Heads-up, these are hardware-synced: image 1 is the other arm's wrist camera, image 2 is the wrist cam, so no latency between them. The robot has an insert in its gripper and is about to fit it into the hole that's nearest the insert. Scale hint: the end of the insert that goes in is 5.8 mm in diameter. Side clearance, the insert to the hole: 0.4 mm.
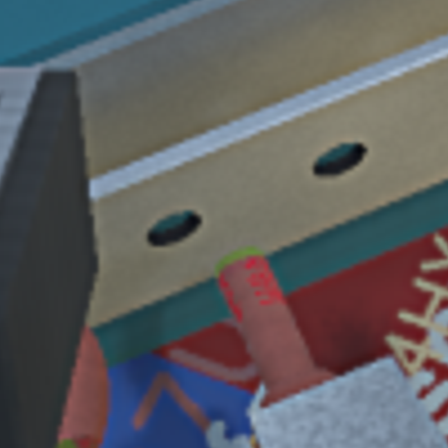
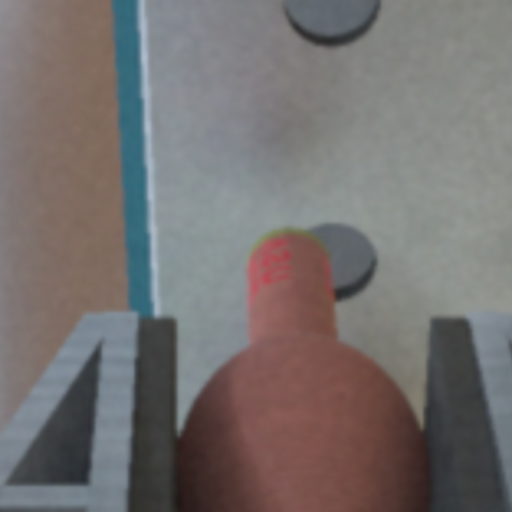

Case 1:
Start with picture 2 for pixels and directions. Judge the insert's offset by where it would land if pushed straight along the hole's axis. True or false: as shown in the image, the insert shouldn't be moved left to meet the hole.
True

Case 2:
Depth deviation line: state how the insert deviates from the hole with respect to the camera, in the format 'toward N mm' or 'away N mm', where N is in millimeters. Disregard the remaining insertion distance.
toward 5.1 mm
